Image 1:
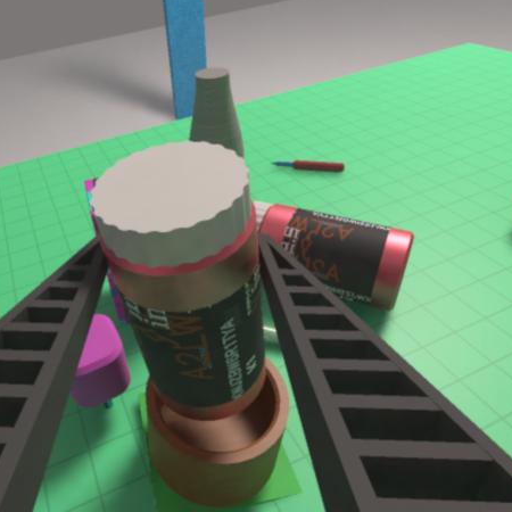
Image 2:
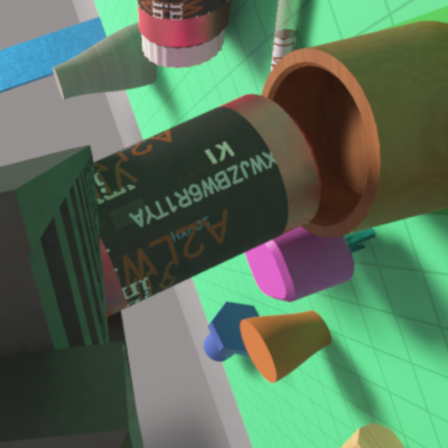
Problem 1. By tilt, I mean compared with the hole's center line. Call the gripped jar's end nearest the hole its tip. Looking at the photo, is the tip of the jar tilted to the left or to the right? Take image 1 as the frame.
To the right.
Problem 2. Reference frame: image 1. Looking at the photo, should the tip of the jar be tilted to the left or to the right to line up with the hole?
To the left.
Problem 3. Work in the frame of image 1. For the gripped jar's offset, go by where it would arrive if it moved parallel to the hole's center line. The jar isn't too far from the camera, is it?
Yes, it is.
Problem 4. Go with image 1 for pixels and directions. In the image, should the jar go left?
No
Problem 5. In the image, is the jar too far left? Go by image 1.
Yes
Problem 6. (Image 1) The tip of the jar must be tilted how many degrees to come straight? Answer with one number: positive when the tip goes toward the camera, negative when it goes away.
+5°
